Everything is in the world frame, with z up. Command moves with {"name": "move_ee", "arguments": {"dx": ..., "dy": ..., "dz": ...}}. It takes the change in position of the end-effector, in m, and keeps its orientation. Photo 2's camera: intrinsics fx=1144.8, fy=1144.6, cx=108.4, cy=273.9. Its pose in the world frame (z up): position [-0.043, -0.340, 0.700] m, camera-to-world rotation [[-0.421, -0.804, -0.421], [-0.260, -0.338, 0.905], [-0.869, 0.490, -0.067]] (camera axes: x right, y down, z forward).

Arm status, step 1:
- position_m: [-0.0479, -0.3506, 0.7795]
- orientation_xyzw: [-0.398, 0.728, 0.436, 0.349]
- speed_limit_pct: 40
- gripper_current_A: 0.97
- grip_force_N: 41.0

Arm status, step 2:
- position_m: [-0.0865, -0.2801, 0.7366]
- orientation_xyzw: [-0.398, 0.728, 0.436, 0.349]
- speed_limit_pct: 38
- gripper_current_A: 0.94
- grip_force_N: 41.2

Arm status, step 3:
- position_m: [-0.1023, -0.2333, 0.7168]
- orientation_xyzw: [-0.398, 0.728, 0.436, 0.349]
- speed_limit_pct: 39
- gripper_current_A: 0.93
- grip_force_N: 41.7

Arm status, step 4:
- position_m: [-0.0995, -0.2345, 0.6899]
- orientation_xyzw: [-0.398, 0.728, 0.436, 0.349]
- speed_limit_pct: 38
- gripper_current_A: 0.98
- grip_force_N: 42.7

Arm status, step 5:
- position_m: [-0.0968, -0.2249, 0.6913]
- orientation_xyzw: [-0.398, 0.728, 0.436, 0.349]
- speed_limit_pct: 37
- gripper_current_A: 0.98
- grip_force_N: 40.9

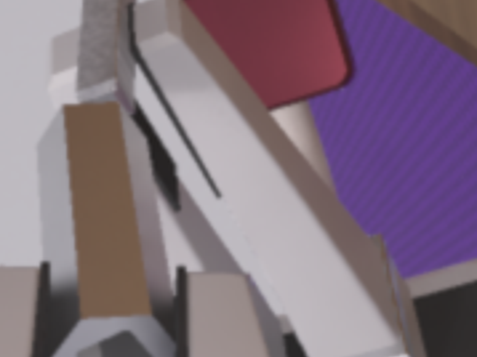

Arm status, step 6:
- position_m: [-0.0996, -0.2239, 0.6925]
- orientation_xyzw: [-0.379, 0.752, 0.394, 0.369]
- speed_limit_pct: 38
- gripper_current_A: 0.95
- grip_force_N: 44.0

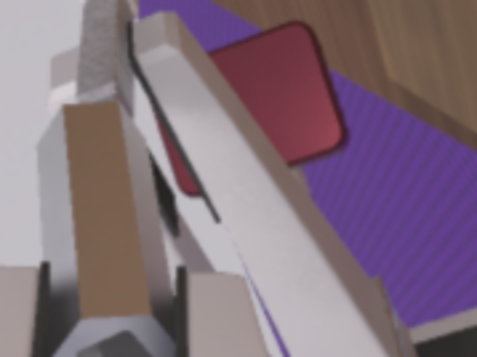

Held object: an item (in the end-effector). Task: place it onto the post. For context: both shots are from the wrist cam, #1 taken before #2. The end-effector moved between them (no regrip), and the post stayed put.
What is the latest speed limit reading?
38%
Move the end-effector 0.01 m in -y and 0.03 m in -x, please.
{"name": "move_ee", "arguments": {"dx": -0.0300, "dy": -0.0100, "dz": 0.0000}}
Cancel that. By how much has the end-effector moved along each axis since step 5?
[-0.0028, 0.0010, 0.0012]
